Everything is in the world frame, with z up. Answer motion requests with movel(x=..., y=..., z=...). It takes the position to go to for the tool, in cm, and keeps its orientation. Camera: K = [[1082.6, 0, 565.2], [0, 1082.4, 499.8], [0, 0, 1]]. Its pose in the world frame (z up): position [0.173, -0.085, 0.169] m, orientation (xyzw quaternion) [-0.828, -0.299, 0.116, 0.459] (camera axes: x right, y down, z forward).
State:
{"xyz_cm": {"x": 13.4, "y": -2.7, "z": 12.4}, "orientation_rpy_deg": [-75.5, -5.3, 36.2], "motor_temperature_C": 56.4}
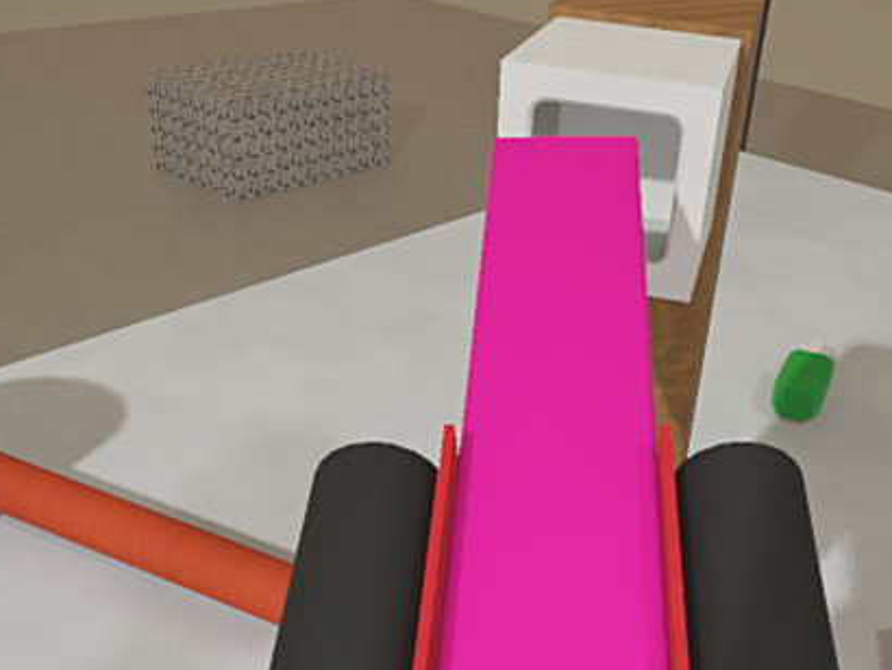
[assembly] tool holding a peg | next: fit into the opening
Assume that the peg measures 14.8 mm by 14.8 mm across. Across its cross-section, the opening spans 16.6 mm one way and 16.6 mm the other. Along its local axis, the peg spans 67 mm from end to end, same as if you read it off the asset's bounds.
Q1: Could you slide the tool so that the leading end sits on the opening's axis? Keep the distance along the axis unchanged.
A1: movel(x=13.6, y=-2.6, z=12.4)
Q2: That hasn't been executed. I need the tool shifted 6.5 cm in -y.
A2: movel(x=13.4, y=-9.2, z=12.4)
